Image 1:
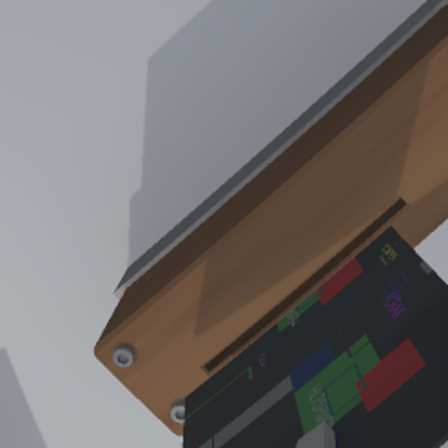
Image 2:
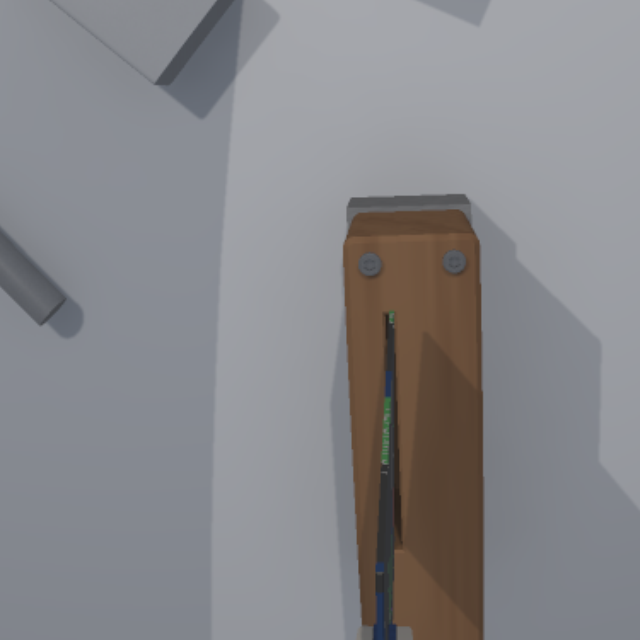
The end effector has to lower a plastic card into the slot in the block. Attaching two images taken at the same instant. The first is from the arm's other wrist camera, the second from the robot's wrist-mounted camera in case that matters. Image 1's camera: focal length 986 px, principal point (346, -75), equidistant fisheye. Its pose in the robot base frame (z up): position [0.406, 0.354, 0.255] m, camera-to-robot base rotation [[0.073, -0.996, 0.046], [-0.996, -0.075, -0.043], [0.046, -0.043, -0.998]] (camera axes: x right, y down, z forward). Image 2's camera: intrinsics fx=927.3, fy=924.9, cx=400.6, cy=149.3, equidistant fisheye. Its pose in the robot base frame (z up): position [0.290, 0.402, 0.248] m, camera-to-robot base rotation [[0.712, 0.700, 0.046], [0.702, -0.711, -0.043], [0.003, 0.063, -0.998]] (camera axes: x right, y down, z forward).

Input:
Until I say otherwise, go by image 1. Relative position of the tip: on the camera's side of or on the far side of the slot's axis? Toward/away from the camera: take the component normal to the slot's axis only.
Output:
Far side
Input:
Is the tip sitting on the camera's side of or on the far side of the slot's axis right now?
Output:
Far side
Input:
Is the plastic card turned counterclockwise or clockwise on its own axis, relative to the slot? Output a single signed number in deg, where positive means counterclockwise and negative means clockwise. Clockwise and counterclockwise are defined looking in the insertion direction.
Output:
-2
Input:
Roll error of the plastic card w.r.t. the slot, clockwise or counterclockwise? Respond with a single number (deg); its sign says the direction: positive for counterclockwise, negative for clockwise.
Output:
-2
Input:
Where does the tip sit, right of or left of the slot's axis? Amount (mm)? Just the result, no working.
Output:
2.9 mm left
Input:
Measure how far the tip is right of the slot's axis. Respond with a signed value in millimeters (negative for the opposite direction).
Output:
-2.9
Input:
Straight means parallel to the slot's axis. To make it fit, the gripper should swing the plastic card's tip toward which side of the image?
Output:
Right
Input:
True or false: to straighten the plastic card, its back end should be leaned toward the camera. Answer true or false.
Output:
false
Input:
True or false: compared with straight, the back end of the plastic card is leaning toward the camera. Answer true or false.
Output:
true
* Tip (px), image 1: (288, 315)
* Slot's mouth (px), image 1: (303, 289)
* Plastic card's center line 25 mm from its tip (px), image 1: (300, 355)
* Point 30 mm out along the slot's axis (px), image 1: (304, 343)
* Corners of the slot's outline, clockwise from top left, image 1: (205, 365), (399, 199), (405, 206), (211, 371)
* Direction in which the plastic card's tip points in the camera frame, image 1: [-0.14, 0.11, 0.99]
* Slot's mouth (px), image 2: (394, 438)
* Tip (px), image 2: (392, 432)
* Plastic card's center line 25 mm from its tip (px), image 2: (390, 495)
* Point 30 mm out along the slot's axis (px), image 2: (393, 497)
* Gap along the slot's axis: 7.4 mm
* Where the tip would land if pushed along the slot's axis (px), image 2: (392, 420)
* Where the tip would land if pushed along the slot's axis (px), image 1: (289, 303)
